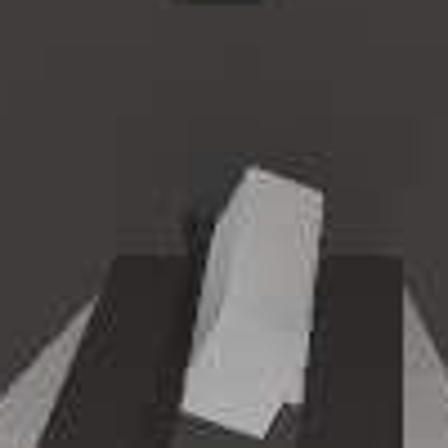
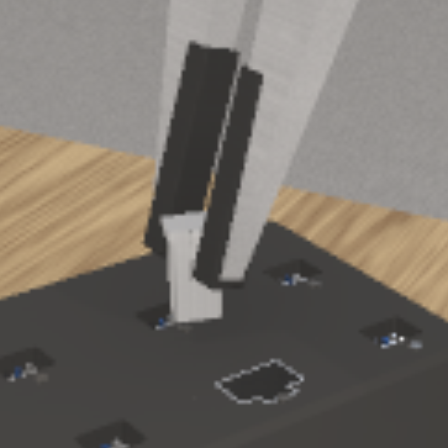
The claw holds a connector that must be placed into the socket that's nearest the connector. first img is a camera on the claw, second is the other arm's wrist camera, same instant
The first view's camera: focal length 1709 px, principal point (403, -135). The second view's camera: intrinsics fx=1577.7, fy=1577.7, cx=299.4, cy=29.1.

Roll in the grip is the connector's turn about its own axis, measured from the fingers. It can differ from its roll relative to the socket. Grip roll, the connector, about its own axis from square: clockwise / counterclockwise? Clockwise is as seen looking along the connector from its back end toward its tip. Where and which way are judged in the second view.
Clockwise

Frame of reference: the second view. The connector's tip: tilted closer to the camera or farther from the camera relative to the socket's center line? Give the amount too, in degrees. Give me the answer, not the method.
Closer, 1°

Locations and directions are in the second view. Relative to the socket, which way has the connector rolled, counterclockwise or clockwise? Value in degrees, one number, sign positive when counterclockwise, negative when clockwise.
-25

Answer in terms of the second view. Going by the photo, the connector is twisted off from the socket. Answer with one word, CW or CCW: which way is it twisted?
CW

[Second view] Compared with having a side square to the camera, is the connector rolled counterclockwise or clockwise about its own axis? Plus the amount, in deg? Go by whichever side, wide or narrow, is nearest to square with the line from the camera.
Can't tell exactly from this view: probably between 5° clockwise and 31° counterclockwise. I'd look again from closer, or from another side.

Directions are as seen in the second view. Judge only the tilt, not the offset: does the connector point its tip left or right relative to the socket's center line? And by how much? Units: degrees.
Right, 2°
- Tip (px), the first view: (267, 216)
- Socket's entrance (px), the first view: (231, 258)
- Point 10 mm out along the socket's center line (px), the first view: (219, 343)
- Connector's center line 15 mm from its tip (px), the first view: (246, 349)
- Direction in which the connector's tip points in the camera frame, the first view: [0.03, -0.45, 0.89]
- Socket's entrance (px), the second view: (165, 314)
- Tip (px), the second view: (196, 312)
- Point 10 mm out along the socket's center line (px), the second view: (165, 263)
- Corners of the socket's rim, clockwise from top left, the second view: (132, 313), (176, 299), (199, 315), (154, 330)
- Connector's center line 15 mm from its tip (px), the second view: (193, 235)
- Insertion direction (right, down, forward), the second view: [-0.02, 0.95, 0.31]
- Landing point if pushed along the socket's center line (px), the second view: (196, 314)
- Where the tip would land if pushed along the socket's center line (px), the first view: (268, 213)
